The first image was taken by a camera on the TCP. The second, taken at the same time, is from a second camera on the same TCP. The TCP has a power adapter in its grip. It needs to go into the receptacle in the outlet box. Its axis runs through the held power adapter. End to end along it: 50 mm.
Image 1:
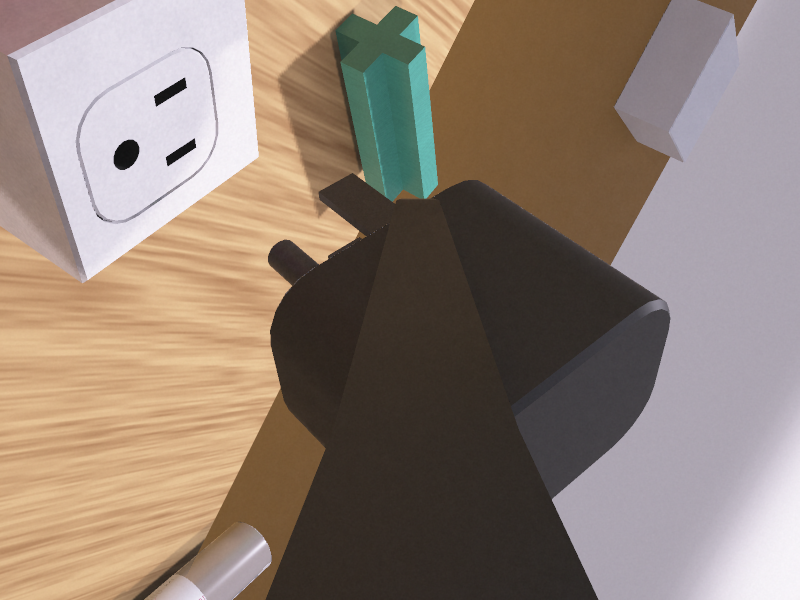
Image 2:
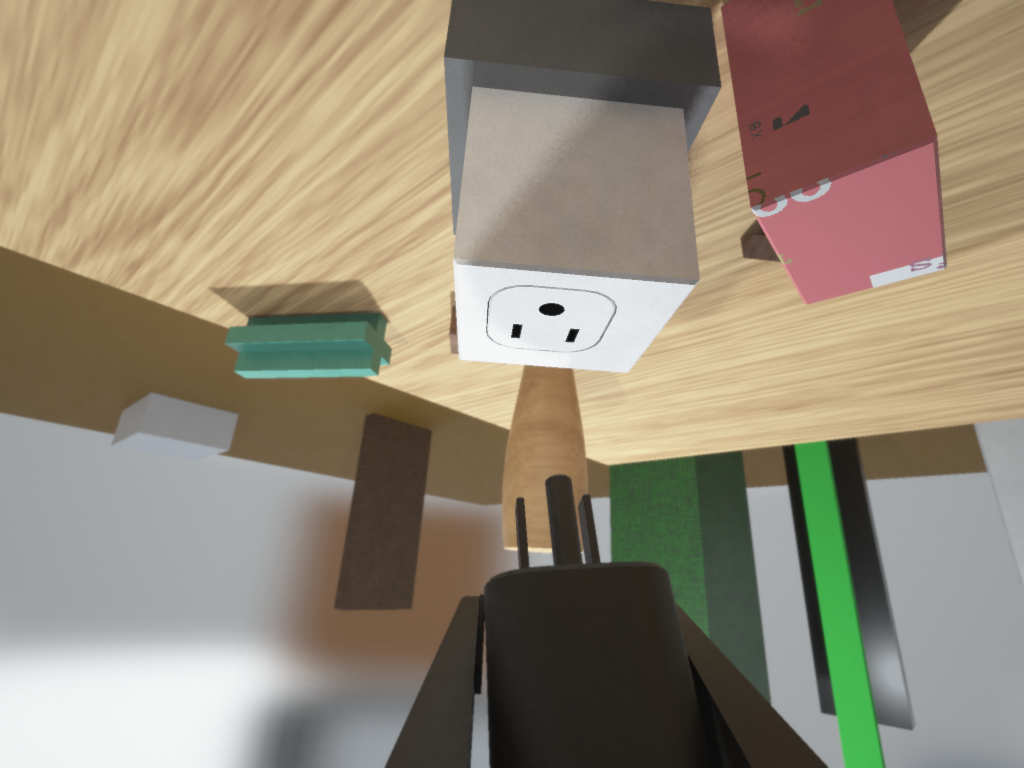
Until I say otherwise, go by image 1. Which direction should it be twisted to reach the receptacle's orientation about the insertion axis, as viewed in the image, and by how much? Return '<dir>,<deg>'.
clockwise,2
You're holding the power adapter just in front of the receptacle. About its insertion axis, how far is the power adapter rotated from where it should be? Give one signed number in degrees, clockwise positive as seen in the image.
-2°
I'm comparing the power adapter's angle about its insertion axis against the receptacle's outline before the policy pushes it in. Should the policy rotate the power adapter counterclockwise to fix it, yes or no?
No.
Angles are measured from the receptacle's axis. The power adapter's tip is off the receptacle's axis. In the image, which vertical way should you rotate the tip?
Down
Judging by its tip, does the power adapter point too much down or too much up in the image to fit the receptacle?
up
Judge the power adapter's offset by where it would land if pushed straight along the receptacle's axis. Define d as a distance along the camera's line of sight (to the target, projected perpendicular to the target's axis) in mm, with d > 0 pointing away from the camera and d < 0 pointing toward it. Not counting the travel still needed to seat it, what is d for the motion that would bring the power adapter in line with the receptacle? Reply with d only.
3
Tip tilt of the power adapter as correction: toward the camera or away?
As correction, the tip should be tilted 12° toward the camera.
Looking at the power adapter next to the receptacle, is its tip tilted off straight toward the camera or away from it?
Its tip is tilted off away from the camera.
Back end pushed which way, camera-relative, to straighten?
Away from the camera.
